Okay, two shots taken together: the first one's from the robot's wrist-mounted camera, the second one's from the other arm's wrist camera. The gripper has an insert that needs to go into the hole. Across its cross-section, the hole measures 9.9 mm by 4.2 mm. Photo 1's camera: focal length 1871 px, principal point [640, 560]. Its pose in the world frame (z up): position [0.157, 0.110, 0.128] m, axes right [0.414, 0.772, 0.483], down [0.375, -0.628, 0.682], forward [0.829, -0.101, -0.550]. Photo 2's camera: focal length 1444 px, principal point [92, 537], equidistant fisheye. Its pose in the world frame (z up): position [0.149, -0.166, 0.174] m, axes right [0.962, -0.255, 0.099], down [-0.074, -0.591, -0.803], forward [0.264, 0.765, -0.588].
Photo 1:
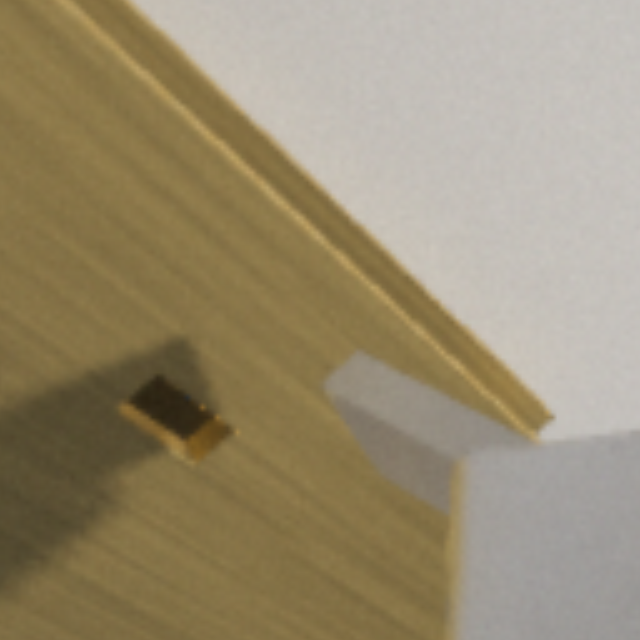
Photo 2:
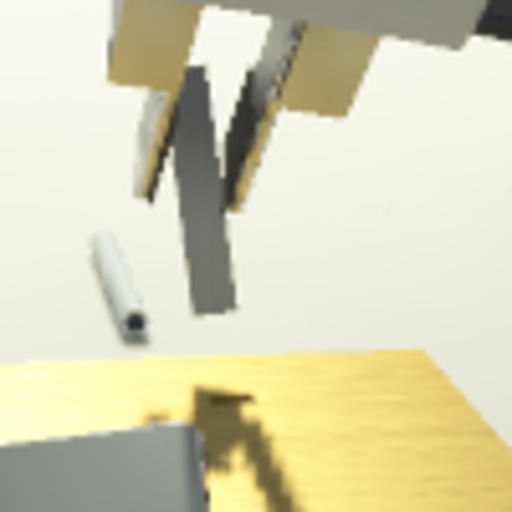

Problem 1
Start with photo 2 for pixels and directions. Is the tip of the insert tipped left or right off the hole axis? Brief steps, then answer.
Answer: Tip at [214, 312]
30 mm back along its center line: [197, 174]
If it were straight, that would be at [235, 184]
The difference has a component of 39.9 px left
At about 4.85 px/mm, that's 39.9 / 4.85 = 8.2 mm
Its back end leans asin(8.2 / 30) = 16° that way, so its tip points right
=> right
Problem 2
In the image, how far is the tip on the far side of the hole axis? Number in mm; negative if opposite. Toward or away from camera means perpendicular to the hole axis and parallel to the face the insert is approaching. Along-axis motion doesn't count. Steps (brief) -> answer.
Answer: Photo 2: tip at [214, 312], hole at [232, 398]
Photo 1: tip at [369, 414], hole at [177, 422]
Let g be the gap along the axis, d the offset away from photo 2's camera, and s the offset to the right in photo 2
s ≈ -6.7 mm
In photo 2 it looks 17.5 mm out along the axis: 0.87 g + 0.49 d + 0.01 s = 17.5
In photo 1 it looks 12.4 mm across the axis (right is positive): 1.0 d - 0.08 s = 12.4
Solving: g = 13.5 mm, d = 11.9 mm
=> 11.9
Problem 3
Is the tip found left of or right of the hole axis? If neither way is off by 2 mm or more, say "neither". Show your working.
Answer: Tip at [214, 312], hole at [232, 398]
Gap along the axis ≈ 13.4 mm
Pushed straight in, it lands at [205, 366]
Its miss has a component of 31.3 px left
Scale that way ≈ 4.67 px/mm
Offset = 31.3 / 4.67 = 6.7 mm
=> left
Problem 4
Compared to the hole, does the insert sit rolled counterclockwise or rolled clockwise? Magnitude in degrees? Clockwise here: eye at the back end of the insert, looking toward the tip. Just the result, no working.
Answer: 14° clockwise
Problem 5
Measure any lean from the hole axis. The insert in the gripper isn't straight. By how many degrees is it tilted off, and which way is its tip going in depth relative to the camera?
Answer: 15°, tip toward the camera
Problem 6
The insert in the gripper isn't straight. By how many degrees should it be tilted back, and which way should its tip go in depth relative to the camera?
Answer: 15°, tip away from the camera
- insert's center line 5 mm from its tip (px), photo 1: [408, 435]
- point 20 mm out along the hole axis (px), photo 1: [273, 599]
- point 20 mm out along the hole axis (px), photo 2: [246, 315]
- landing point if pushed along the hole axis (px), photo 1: [299, 302]
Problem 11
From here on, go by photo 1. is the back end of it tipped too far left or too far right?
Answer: right
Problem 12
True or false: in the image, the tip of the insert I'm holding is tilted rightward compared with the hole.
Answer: False
